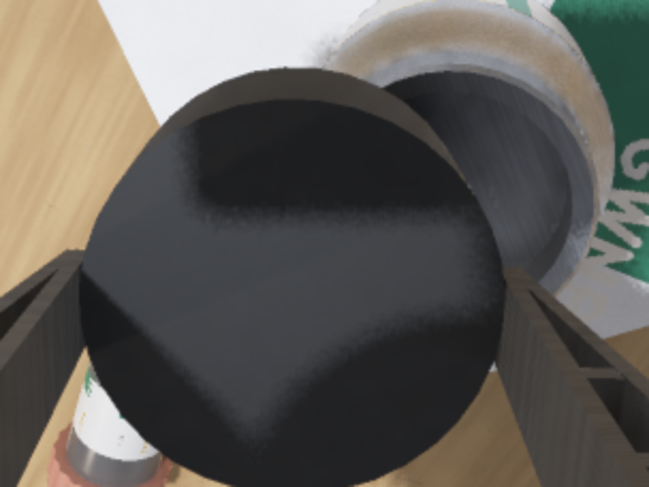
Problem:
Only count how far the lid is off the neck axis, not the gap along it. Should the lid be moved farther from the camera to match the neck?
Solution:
No

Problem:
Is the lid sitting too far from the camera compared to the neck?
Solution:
Yes

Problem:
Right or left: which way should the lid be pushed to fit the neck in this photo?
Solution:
It should be pushed to the right.

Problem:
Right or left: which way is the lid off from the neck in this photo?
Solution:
It's off to the left.

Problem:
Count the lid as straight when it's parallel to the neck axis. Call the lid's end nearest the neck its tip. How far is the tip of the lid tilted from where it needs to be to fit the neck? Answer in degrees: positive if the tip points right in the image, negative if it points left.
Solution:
-8°

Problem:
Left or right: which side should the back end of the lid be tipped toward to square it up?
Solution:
Left

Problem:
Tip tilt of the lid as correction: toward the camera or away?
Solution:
As correction, the tip should be tilted 7° toward the camera.

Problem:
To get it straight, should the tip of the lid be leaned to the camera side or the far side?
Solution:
Lean it 7° to the camera side.
